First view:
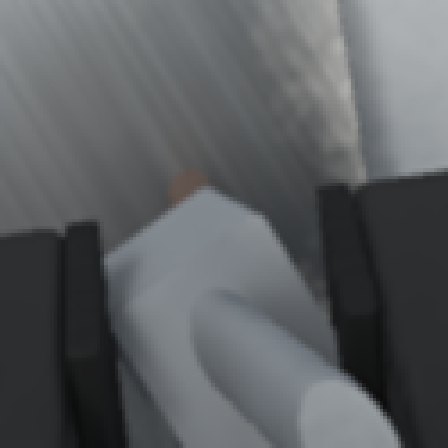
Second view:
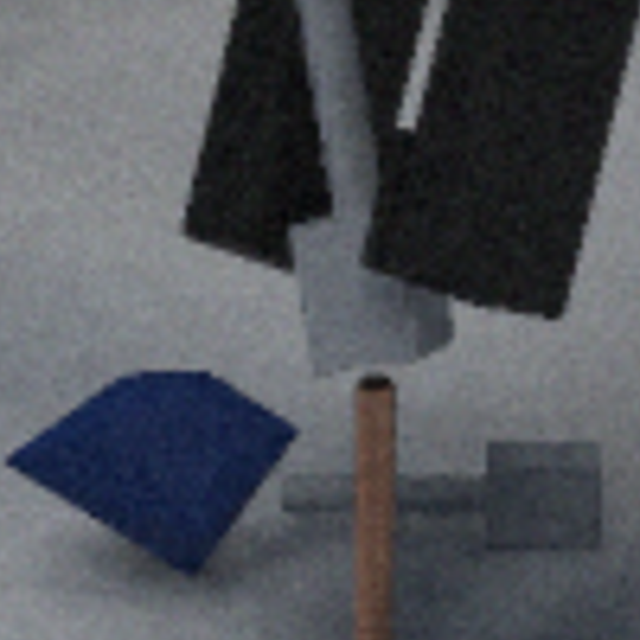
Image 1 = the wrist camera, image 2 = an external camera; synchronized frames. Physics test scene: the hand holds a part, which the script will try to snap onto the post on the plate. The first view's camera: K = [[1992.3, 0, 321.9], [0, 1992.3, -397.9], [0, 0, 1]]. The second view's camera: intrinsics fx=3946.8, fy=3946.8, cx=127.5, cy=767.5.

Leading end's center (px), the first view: (189, 309)
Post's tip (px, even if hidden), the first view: (202, 294)
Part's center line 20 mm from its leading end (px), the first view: (249, 361)
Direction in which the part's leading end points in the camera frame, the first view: [-0.27, 0.16, 0.95]
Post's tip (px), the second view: (375, 376)
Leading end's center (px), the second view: (385, 358)
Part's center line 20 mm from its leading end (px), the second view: (354, 178)
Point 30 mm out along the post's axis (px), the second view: (375, 105)
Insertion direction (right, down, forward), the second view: [0.02, 0.95, 0.31]
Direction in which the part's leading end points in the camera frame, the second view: [0.18, 0.96, 0.19]
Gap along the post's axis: 2.2 mm
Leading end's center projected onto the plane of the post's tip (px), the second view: (385, 377)
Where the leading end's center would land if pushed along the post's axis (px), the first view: (188, 302)
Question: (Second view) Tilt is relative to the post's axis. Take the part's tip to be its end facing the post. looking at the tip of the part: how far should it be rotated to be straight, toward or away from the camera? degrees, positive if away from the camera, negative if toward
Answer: +6°
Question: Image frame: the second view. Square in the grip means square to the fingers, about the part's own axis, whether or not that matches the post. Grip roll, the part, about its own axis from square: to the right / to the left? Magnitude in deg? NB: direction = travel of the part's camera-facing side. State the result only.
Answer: 25° right
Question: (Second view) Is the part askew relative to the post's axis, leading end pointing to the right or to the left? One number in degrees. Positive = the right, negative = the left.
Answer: +10
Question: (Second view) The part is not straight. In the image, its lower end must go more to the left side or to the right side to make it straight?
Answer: left
